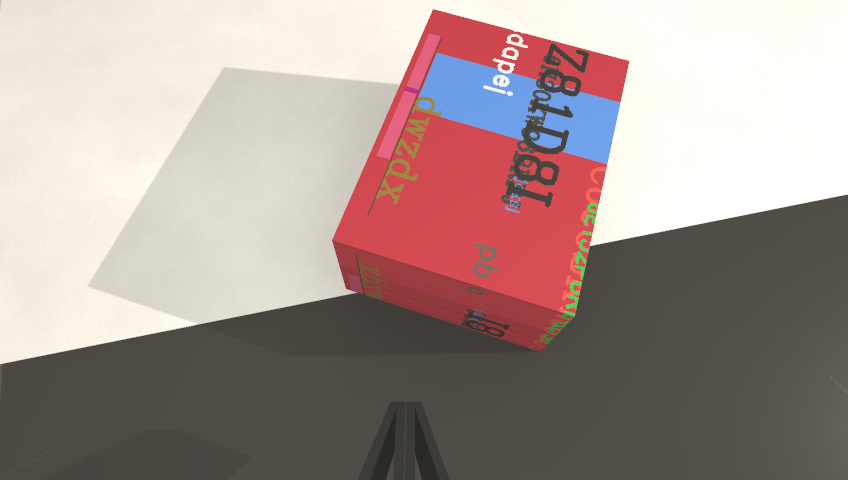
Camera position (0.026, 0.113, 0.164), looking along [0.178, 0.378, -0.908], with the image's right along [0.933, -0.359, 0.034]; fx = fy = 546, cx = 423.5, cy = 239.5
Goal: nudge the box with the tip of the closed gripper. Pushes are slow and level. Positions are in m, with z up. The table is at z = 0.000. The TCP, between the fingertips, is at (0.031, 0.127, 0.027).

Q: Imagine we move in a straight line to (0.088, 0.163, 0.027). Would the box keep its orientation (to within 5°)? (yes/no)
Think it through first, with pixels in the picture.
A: The push goes from (405, 421) to (548, 221).
In the picture, it goes mostly up.
The center of mass is at (485, 176). Projected to the push's height, it's at (489, 161).
The push's line passes right of the center of mass.
Pushing up, right of the center of mass, turns it counterclockwise.
Answer: no

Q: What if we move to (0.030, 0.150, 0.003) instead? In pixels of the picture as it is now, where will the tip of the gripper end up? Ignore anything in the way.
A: (374, 355)

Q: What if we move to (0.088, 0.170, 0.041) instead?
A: (549, 178)

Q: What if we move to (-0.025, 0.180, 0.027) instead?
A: (128, 300)
